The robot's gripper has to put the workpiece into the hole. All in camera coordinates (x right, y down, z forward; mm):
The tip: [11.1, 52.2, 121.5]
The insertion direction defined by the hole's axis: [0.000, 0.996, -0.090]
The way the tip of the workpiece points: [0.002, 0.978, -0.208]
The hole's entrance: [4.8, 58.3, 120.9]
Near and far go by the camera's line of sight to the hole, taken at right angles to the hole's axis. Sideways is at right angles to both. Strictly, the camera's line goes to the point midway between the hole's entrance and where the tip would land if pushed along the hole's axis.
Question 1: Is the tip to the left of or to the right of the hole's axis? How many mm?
6 mm right
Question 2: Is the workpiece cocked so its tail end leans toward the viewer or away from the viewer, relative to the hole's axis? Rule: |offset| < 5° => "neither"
away
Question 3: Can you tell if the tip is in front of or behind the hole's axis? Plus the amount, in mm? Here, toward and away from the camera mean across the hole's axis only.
0 mm
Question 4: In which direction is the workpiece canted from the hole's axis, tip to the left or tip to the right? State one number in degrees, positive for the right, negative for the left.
1
